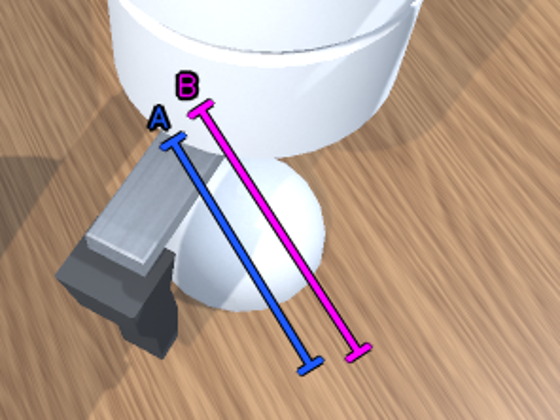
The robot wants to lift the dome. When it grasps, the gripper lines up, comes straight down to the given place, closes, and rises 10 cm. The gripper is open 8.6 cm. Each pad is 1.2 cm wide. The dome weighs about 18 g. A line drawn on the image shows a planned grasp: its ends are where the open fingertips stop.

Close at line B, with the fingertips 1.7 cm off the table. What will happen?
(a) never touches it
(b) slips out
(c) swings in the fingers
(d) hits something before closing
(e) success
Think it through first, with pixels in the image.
Open fingertips: [200, 109] and [358, 352]
Way in: clear.
The fingers overlap it by 0.8 cm from their tips.
They meet a corner or a slope.
That's too steep for friction to hold.
Answer: b
